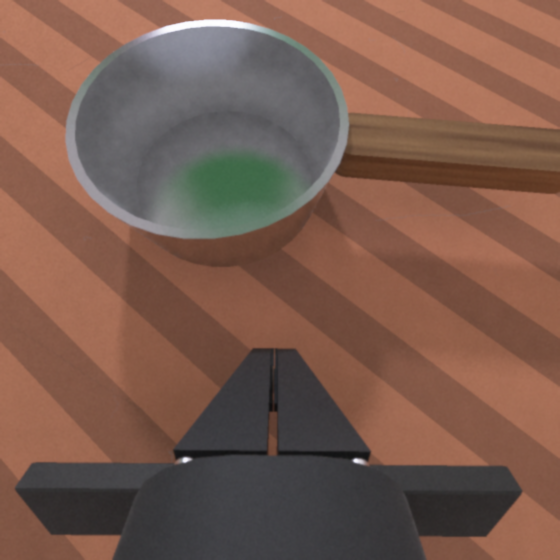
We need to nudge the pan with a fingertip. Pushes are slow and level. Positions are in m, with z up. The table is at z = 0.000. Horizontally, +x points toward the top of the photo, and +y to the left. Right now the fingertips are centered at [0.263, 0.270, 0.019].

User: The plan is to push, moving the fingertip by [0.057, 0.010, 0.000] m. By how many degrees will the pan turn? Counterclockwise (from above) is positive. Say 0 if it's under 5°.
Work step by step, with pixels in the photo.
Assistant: The push goes from [274, 351] to [251, 220].
In the photo, it goes mostly up.
The center of mass is at [239, 161].
The push's line passes through the center of mass.
Pushing up, through the center of mass, slides it with almost no turn.
Answer: 0
